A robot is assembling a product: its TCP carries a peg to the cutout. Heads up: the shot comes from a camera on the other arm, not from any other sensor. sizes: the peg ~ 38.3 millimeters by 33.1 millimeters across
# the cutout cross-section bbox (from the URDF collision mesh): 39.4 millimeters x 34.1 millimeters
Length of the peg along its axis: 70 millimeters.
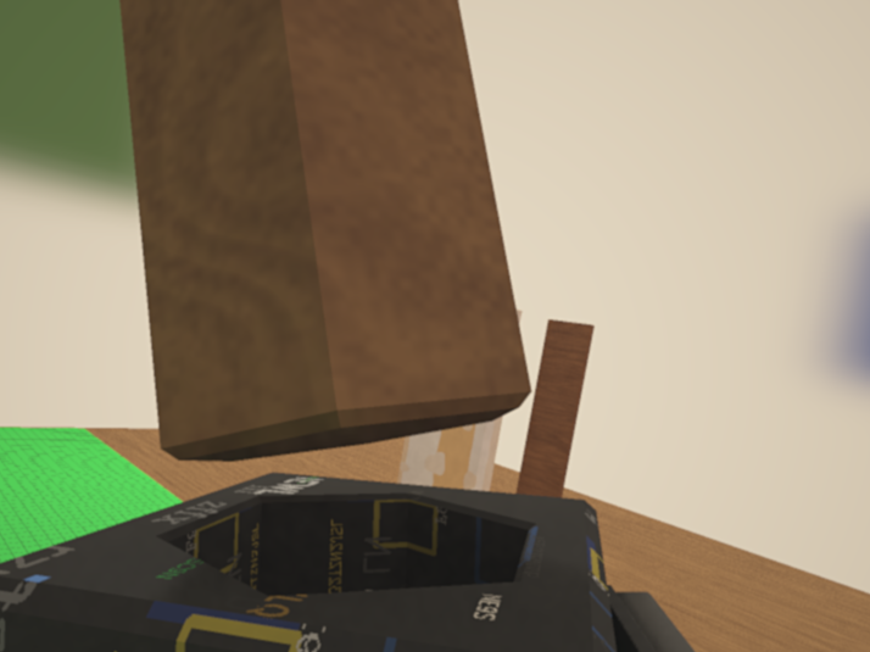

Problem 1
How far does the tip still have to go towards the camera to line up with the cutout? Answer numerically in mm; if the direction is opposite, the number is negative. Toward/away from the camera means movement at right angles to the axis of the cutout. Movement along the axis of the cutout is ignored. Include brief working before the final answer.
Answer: Tip at (357,438), cutout at (360,529)
Gap along the axis ≈ 10.0 mm
Pushed straight in, it lands at (354,535)
Its miss has a component of 5.9 px nearer to the camera
Scale that way ≈ 2.58 px/mm
Offset = 5.9 / 2.58 = 2.3 mm
Answer: -2.3
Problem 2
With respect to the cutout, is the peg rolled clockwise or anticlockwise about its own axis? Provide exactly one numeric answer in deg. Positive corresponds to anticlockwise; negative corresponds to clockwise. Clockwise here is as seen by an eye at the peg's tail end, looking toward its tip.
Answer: +16
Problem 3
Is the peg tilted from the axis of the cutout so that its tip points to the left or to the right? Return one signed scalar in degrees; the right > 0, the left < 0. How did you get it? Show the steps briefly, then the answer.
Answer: Tip at (357,438)
30 mm back along its center line: (319,169)
If it were straight, that would be at (368,147)
The difference has a component of 49.9 px to the left
At about 9.4 px/mm, that's 49.9 / 9.4 = 5.3 mm
Its tail end leans asin(5.3 / 30) = 10° that way, so its tip points to the right
Answer: +10
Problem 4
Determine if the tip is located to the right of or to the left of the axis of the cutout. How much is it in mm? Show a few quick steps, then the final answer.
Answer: Tip at (357,438), cutout at (360,529)
Gap along the axis ≈ 10.0 mm
Pushed straight in, it lands at (354,535)
Its miss has a component of 6.5 px to the left
Scale that way ≈ 9.53 px/mm
Offset = 6.5 / 9.53 = 0.7 mm
Answer: left, 0.7 mm
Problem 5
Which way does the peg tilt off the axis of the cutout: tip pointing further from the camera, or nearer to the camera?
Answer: nearer
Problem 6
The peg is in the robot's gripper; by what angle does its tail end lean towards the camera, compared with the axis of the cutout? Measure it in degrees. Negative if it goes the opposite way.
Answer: -10
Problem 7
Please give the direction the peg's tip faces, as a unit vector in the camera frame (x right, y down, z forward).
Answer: [0.15, 0.98, -0.16]
